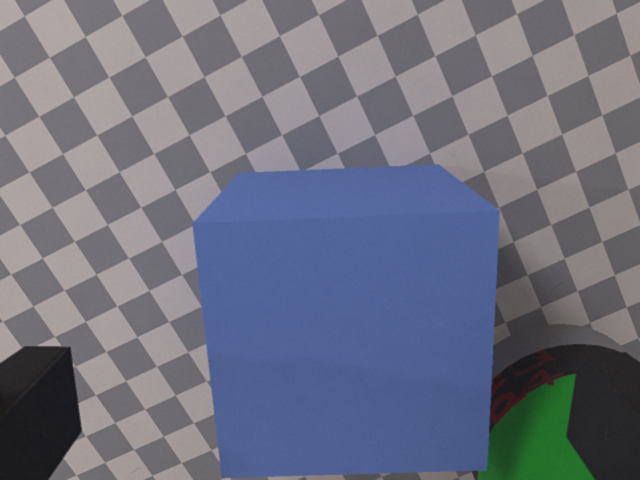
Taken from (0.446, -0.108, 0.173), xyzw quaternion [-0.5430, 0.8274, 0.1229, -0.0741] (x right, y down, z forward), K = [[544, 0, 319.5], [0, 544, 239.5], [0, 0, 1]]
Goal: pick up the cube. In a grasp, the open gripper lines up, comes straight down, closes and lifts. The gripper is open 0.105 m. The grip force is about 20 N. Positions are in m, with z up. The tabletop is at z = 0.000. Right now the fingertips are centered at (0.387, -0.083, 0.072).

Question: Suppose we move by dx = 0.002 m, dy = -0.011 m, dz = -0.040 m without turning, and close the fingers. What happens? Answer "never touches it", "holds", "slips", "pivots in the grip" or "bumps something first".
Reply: holds

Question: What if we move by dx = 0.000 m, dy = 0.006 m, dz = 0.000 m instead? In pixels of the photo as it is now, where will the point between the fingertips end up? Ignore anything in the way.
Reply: (298, 401)

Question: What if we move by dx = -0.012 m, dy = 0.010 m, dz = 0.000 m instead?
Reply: (303, 453)

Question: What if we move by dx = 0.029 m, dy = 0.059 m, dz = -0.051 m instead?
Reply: (106, 289)
